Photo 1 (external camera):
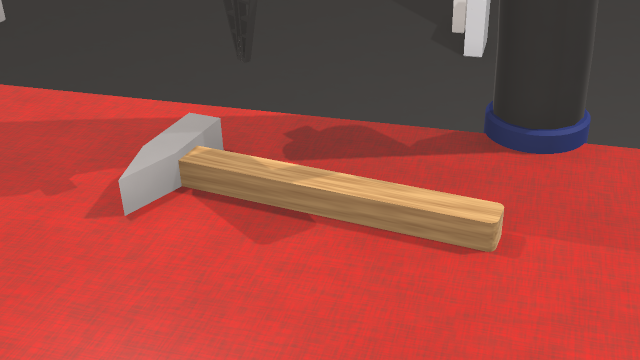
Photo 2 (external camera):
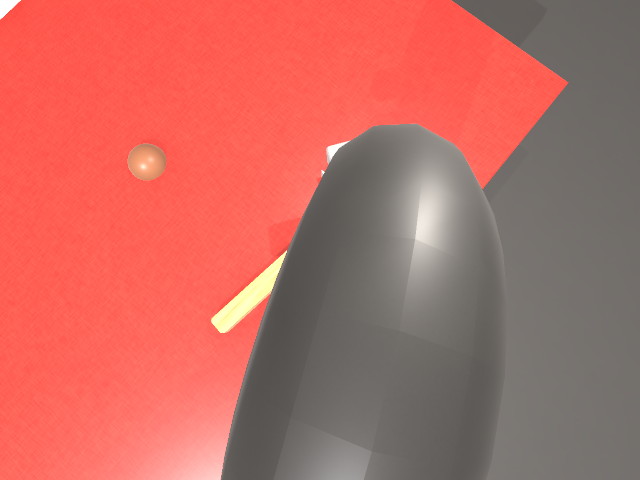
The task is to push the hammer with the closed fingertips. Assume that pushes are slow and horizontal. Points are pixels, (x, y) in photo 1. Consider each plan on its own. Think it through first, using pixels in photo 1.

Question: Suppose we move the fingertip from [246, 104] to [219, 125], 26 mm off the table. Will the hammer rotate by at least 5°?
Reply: Center of mass: [193, 160]
The line of the push goes through the center of mass.
That leaves almost no lever to turn it.
Answer: No

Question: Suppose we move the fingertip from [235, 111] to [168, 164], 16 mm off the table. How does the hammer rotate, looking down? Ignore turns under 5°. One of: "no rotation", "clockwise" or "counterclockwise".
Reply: Center of mass: [193, 160]
Looking along the push, its line passes 13 mm right of the center of mass.
Pushing on the right turns it counterclockwise.
Answer: counterclockwise

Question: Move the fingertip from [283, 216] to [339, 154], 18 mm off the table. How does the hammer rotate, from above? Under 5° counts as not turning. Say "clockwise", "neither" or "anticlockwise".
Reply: Center of mass: [193, 160]
Looking along the push, its line passes 109 mm right of the center of mass.
Pushing on the right turns it counterclockwise.
Answer: anticlockwise

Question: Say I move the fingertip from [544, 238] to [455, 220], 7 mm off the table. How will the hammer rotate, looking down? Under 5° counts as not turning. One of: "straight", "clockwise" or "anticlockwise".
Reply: Center of mass: [193, 160]
Looking along the push, its line passes 2 mm right of the center of mass.
That leaves almost no lever to turn it.
Answer: straight

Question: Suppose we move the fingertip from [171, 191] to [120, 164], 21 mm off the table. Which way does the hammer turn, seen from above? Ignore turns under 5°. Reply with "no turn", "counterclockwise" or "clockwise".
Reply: Center of mass: [193, 160]
Looking along the push, its line passes 49 mm left of the center of mass.
Pushing on the left turns it clockwise.
Answer: clockwise

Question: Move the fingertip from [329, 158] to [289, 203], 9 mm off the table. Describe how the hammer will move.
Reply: Center of mass: [193, 160]
Looking along the push, its line passes 98 mm left of the center of mass.
Pushing on the left turns it clockwise.
Answer: It slides, and turns clockwise by about 20° (seen from above).
